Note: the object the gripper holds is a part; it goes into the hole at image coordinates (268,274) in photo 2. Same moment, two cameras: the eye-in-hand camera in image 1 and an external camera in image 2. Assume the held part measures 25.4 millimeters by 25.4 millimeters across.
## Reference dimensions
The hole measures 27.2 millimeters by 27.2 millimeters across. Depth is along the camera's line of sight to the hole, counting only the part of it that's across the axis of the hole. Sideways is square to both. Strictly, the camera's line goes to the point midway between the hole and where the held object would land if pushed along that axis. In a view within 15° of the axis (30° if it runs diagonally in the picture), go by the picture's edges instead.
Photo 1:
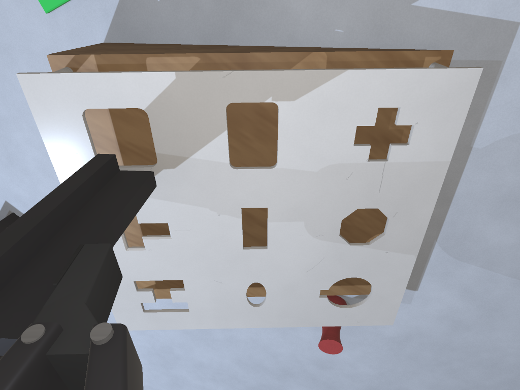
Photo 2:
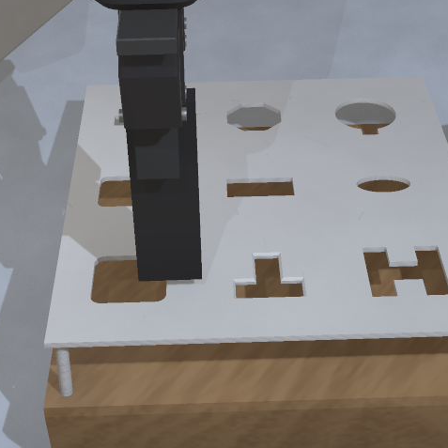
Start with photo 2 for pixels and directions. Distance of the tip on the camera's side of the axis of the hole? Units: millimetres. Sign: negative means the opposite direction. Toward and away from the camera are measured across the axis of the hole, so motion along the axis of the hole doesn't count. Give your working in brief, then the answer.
Photo 2: tip at (170, 258), hole at (268, 274)
Photo 1: tip at (130, 178), hole at (145, 231)
Let g be the gap along the axis, d the offset away from photo 2's camera, and s the offset to the right in photo 2
s ≈ -39.8 mm
In photo 2 it looks 6.2 mm out along the axis: 0.78 g + 0.62 d + 0.03 s = 6.2
In photo 1 it looks -21.3 mm out along the axis: 0.68 g - 0.36 d + 0.64 s = -21.3
Solving: g = 7.5 mm, d = 2.5 mm
Final answer: -2.5
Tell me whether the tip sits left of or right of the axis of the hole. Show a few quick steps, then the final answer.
Tip at (170, 258), hole at (268, 274)
Gap along the axis ≈ 7.6 mm
Pushed straight in, it lands at (171, 272)
Its miss has a component of 96.8 px left
Scale that way ≈ 2.43 px/mm
Offset = 96.8 / 2.43 = 39.8 mm
Final answer: Left
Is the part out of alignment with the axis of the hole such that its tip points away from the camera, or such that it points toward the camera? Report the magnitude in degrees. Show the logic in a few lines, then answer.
Tip at (170, 258)
30 mm back along its center line: (167, 202)
If it were straight, that would be at (167, 197)
The difference has a component of 4.8 px toward the camera
At about 1.46 px/mm, that's 4.8 / 1.46 = 3.3 mm
Its back end leans asin(3.3 / 30) = 6° that way, so its tip points away from the camera
Final answer: Away, 6°
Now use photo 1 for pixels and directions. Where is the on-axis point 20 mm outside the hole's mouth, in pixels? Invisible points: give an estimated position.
(134, 255)
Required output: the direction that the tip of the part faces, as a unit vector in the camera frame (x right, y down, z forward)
[0.09, -0.54, 0.84]
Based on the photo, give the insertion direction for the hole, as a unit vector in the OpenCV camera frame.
[-0.02, -0.54, 0.84]
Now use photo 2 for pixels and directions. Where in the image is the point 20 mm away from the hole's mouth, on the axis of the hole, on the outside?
(268, 234)
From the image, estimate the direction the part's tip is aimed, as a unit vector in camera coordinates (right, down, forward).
[0.01, 0.81, 0.58]
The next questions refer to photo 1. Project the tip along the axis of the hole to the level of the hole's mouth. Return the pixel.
(135, 170)
